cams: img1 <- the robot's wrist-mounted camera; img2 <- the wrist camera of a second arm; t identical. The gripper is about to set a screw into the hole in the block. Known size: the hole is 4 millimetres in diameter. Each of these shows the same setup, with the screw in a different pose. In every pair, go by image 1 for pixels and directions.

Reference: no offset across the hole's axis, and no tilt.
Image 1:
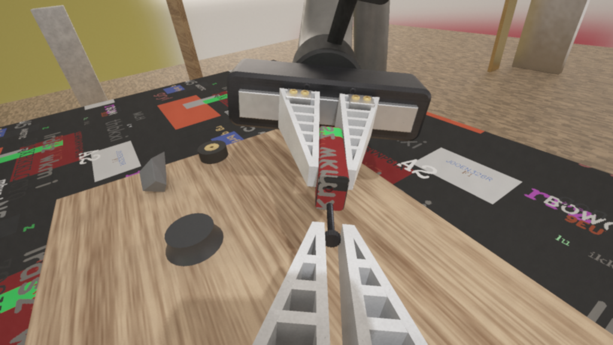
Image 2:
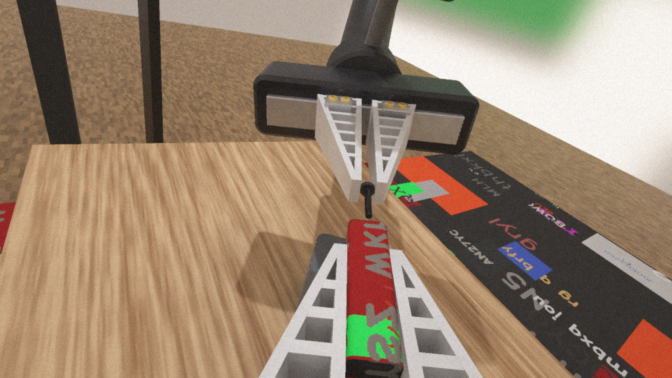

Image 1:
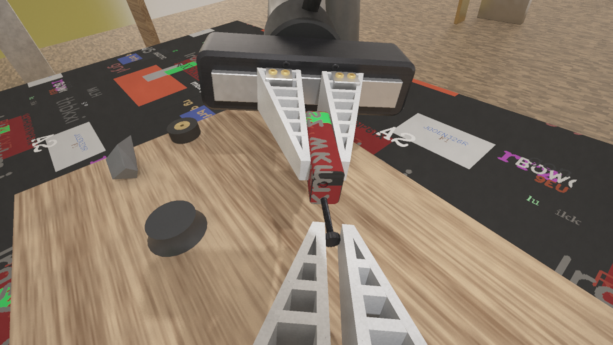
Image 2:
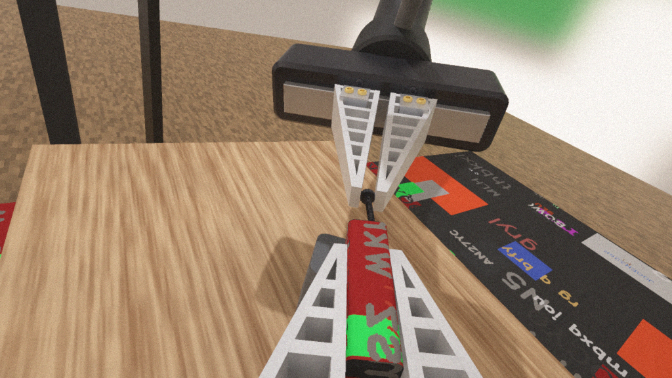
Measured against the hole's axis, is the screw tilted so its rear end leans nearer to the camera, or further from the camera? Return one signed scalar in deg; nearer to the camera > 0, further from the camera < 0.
-5
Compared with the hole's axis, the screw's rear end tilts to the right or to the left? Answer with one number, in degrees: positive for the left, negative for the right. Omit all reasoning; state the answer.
-1
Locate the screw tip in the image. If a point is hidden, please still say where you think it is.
(323, 199)
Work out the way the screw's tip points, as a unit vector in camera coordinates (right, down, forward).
[-0.11, -0.71, 0.70]
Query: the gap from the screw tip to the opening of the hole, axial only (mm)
8.8 mm

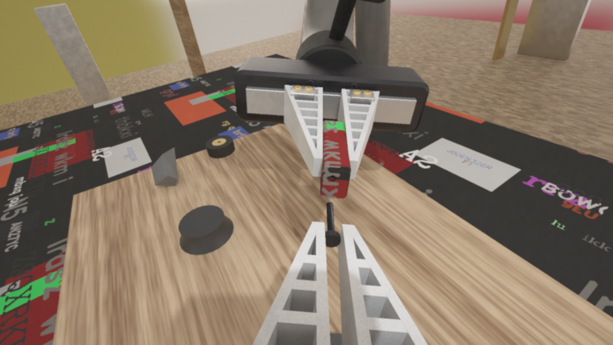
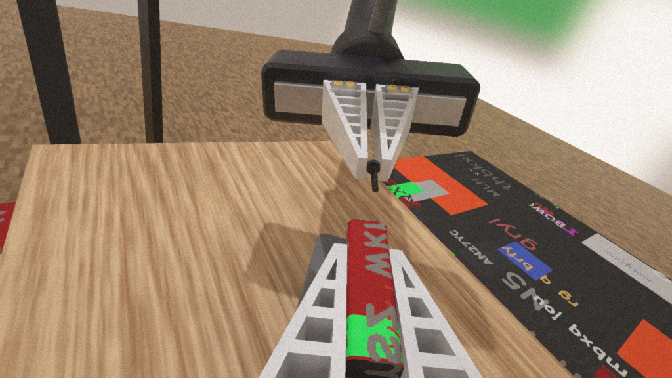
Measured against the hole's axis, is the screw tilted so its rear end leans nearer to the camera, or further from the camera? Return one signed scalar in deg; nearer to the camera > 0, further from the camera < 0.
0
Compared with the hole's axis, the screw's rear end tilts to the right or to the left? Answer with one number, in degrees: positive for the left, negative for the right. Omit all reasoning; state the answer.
0
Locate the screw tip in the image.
(329, 204)
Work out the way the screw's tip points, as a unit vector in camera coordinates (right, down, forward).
[0.03, -0.57, 0.82]
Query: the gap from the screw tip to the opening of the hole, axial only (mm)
25.6 mm
